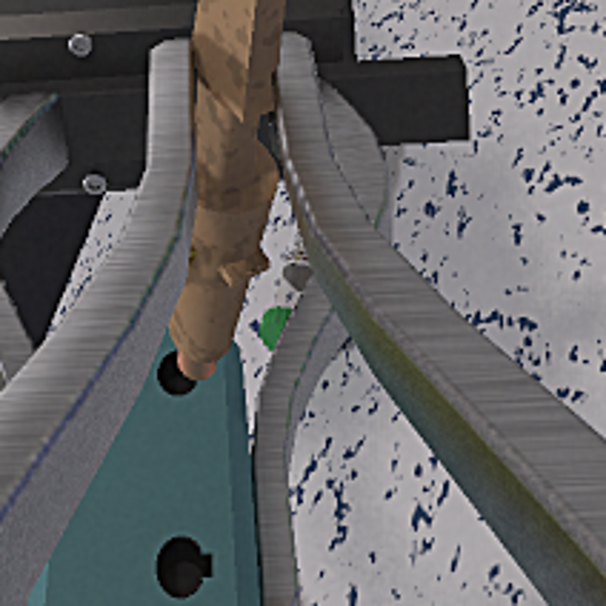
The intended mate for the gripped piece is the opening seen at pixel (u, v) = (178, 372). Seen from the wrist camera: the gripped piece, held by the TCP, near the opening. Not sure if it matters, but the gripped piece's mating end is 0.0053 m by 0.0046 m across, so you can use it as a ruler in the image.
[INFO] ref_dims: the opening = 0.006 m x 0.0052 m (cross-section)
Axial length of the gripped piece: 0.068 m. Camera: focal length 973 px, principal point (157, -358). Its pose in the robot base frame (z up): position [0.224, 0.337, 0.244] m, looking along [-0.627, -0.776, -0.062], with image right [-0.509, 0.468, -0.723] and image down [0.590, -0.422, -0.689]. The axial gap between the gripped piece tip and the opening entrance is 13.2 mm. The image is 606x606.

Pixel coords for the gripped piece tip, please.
(196, 362)
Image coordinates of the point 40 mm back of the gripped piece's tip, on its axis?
(232, 75)
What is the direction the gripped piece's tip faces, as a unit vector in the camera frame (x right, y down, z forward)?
[-0.08, 0.96, 0.26]
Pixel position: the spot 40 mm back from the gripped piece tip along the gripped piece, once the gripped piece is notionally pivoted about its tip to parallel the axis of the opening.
(167, 107)
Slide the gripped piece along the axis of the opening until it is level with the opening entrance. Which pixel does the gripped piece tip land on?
(205, 433)
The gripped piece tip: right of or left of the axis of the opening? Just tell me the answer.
right
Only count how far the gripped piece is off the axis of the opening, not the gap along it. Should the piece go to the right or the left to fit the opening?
It should go to the left.
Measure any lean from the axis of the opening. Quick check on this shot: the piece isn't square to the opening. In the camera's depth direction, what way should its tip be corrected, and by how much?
Away from the camera, 5°
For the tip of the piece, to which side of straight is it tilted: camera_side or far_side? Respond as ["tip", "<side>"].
["tip", "camera_side"]
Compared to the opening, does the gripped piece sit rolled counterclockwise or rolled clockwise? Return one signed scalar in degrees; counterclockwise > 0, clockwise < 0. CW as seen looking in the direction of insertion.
31
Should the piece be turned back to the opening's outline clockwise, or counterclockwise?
clockwise
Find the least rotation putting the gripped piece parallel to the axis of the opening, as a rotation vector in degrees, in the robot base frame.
[5, 9, -6]
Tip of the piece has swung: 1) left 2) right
1
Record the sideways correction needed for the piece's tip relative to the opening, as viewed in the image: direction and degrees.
Right, 11°
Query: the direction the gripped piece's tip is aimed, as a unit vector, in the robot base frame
[0.45, -0.65, -0.62]
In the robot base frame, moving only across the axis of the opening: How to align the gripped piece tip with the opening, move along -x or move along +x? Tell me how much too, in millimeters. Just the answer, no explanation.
-x, 4.0 mm
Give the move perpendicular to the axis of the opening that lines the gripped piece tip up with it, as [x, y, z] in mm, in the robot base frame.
[-4.0, -5.7, 3.5]
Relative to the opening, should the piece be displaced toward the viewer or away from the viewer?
Away from the viewer
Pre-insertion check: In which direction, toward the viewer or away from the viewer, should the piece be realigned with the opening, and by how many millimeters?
Away from the viewer, 7.4 mm
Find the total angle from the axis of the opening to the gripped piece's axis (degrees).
12 deg
